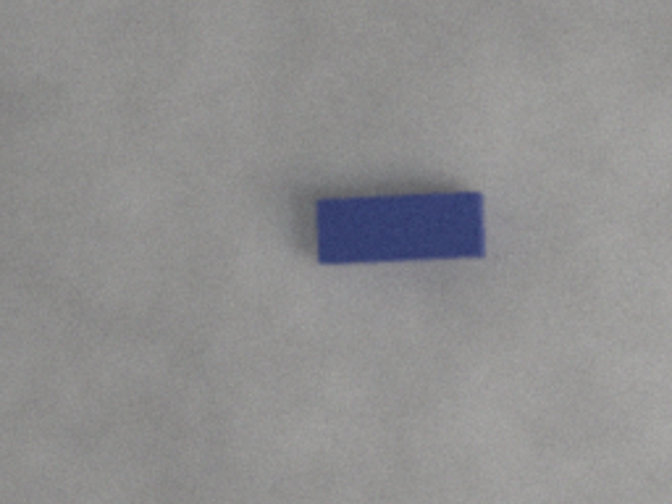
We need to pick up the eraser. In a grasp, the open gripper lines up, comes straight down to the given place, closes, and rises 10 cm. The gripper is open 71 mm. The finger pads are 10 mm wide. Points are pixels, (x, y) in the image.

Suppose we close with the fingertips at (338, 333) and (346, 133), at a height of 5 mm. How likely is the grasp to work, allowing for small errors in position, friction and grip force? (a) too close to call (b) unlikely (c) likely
c
